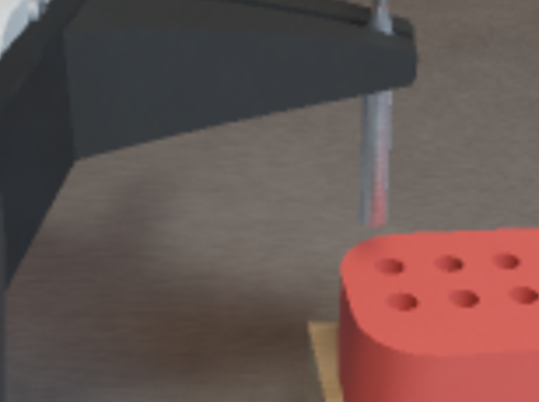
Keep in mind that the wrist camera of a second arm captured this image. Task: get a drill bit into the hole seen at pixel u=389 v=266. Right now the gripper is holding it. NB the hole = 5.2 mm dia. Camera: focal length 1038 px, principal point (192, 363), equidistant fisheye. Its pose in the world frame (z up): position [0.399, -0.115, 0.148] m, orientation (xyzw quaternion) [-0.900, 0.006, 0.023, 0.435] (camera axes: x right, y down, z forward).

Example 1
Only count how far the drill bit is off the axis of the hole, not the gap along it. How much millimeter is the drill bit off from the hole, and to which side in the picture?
3.4 mm to the left
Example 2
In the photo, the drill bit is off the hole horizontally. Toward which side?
The left side
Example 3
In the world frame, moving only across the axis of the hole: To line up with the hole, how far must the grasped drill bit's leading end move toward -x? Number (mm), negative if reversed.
-3.0
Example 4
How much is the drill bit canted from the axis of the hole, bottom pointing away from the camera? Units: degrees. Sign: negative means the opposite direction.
2
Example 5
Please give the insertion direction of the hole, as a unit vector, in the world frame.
[0.00, 0.00, -1.00]
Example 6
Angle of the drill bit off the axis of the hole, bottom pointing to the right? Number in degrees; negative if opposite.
1
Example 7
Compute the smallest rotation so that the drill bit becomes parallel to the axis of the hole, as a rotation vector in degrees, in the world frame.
[-1, 1, 0]
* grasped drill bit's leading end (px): (372, 221)
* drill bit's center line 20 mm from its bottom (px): (376, 115)
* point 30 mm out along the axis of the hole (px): (400, 106)
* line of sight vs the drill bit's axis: 58°
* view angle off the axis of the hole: 57°
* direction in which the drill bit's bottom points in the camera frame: [0.06, 0.77, 0.64]
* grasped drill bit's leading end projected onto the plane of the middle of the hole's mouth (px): (370, 258)
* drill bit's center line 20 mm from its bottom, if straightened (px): (377, 114)
